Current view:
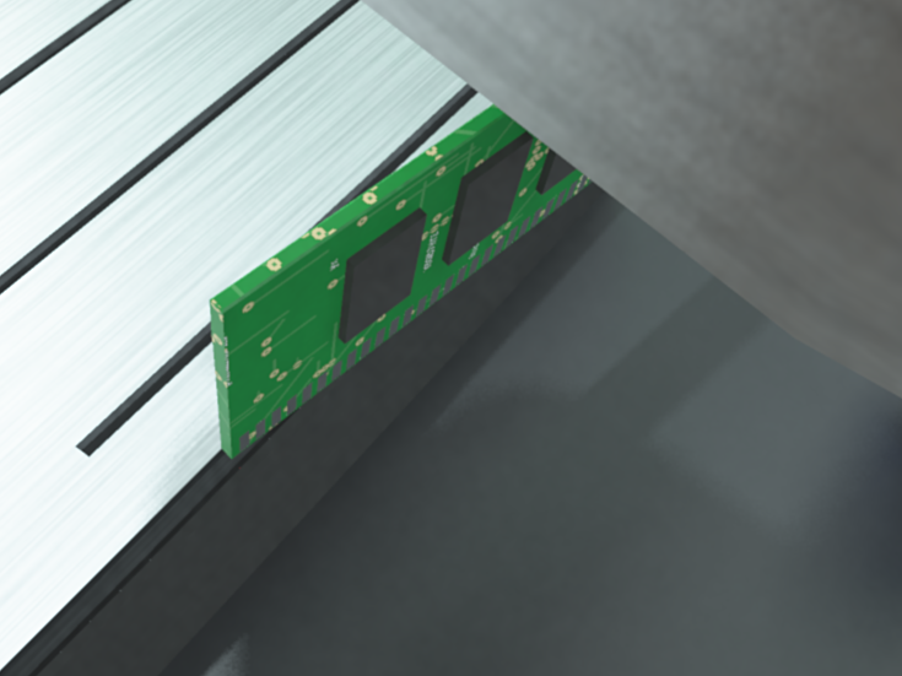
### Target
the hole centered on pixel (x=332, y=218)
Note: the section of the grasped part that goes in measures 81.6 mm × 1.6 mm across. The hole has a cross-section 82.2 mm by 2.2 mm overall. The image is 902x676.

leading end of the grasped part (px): [510, 236]
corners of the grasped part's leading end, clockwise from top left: [236, 437], [716, 71], [725, 79], [246, 448]
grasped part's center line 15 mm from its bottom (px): [535, 159]
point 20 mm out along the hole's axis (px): [322, 106]
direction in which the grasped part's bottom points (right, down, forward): [-0.21, 0.43, 0.88]
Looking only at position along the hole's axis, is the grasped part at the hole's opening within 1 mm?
no
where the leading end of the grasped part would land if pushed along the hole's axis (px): [504, 287]
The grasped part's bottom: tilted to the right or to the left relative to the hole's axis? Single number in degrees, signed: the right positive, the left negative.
-6
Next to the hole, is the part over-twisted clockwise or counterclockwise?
clockwise
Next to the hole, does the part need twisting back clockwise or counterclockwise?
counterclockwise
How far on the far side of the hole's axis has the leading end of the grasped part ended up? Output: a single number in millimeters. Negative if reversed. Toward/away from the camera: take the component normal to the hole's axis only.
-9.6
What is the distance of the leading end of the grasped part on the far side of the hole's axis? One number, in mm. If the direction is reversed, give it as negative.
-9.6
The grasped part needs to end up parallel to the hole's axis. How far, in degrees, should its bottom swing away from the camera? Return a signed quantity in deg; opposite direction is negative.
-4
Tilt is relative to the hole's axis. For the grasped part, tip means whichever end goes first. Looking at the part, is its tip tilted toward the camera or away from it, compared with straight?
away
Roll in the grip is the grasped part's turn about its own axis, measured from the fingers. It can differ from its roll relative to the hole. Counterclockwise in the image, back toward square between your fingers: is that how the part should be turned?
Yes
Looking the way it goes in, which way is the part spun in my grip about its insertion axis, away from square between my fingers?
Clockwise
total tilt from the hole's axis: 7°
